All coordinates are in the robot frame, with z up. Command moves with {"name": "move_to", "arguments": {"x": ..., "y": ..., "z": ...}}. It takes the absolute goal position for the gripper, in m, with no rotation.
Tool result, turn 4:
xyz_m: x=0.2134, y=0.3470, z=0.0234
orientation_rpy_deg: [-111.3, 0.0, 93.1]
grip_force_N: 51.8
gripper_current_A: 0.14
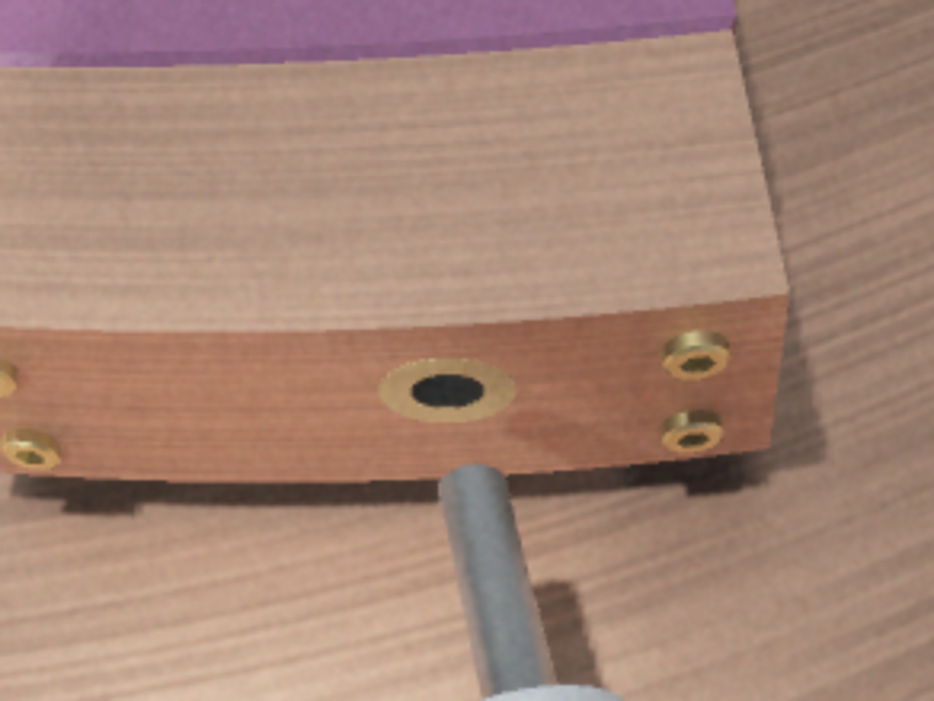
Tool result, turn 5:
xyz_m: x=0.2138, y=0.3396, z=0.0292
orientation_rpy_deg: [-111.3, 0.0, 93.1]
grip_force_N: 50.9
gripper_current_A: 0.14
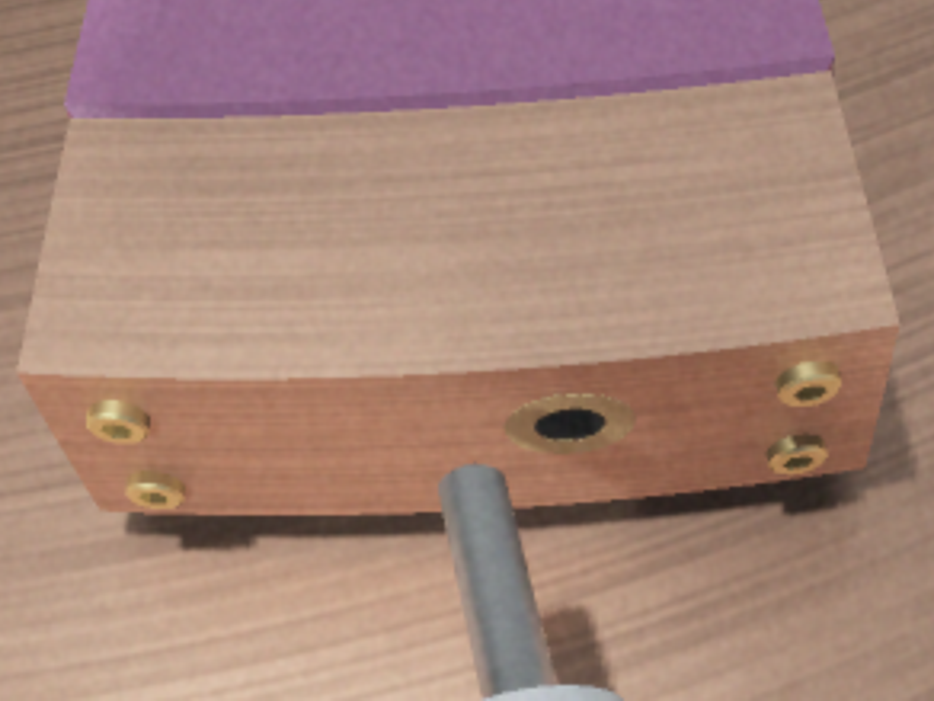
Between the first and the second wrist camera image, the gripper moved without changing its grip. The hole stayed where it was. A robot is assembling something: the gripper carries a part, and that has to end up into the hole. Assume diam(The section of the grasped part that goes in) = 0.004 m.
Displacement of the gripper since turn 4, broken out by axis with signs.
x=0.0004, y=-0.0074, z=0.0058
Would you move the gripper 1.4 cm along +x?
{"name": "move_to", "arguments": {"x": 0.2278, "y": 0.3396, "z": 0.0292}}
